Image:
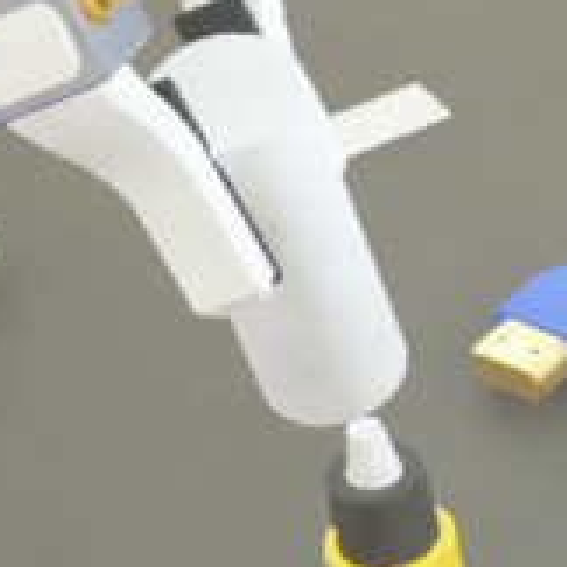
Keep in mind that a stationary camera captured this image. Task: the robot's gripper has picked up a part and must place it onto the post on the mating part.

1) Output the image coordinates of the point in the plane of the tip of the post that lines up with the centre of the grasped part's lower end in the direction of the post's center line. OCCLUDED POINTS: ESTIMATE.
x=348, y=426
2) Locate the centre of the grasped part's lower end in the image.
x=334, y=368
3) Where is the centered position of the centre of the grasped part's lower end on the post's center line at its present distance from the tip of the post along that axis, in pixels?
x=351, y=370
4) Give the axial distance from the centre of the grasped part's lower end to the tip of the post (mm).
10.6 mm
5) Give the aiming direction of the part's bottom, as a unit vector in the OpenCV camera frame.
[0.08, 0.55, 0.83]
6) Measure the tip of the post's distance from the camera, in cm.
48.2 cm
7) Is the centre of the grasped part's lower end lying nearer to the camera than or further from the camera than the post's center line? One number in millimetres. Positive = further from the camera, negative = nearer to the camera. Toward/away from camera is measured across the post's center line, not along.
1.1
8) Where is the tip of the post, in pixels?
x=364, y=427
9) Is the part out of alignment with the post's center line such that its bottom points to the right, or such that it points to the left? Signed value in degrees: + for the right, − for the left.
6
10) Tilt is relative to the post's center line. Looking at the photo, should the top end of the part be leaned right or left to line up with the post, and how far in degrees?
Right, 6°
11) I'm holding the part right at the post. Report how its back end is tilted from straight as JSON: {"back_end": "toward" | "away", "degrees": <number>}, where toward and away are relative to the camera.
{"back_end": "toward", "degrees": 12}
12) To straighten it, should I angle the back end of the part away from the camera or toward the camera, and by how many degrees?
Away from the camera, 12 degrees
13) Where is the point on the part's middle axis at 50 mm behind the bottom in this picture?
x=235, y=127
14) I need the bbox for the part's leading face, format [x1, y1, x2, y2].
[263, 312, 406, 426]
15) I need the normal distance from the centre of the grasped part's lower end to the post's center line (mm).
2.5 mm
